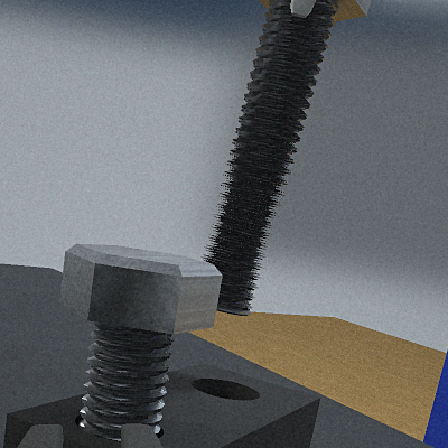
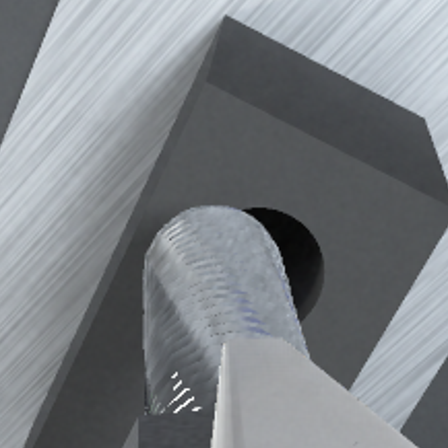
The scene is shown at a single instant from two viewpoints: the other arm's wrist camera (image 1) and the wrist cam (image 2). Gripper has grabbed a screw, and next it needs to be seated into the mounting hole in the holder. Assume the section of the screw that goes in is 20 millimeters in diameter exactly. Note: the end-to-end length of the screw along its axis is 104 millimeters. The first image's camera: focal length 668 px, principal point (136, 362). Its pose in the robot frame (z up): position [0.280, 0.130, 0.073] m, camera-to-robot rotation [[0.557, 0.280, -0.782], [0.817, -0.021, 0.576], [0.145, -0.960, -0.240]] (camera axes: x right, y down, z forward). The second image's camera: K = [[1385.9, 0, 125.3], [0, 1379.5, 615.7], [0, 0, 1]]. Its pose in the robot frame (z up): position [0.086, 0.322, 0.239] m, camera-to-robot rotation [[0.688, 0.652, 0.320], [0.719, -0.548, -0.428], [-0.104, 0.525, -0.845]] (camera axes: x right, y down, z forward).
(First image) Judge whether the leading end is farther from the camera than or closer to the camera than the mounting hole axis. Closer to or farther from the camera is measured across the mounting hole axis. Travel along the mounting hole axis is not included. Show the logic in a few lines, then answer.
The first image: leading end at (219, 307), mounting hole at (225, 389)
The second image: leading end at (212, 270), mounting hole at (257, 274)
Let g be the gap along the axis, d the offset away from the first image's camera, and s the offset to the right in the first image
s ≈ -6.3 mm
In the first image it looks 24.8 mm out along the axis: 0.97 g + 0.26 d = 24.8
In the second image it looks -0.2 mm out along the axis: 0.31 g - 0.95 d - 0.03 s = -0.2
Solving: g = 23.4 mm, d = 8.0 mm
Final answer: Farther

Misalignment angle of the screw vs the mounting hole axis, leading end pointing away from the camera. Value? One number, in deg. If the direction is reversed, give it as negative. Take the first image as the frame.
-1

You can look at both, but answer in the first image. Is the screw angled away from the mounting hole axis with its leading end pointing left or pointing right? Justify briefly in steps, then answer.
Leading end at (219, 307)
50 mm back along its center line: (264, 145)
If it were straight, that would be at (249, 142)
The difference has a component of 15.8 px right
At about 3.4 px/mm, that's 15.8 / 3.4 = 4.6 mm
Its rear end leans asin(4.6 / 50) = 5° that way, so its leading end points left
Final answer: Left

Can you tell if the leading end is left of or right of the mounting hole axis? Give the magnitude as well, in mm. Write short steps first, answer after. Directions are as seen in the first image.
Leading end at (219, 307), mounting hole at (225, 389)
Gap along the axis ≈ 23.6 mm
Pushed straight in, it lands at (206, 379)
Its miss has a component of 20.0 px left
Scale that way ≈ 3.19 px/mm
Offset = 20.0 / 3.19 = 6.3 mm
Final answer: Left, 6.3 mm
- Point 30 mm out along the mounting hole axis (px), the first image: (243, 293)
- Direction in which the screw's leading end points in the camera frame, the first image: [-0.24, 0.94, 0.23]
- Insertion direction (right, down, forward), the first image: [-0.14, 0.96, 0.24]
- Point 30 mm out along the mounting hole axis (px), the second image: (252, 340)
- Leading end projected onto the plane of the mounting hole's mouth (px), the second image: (219, 224)
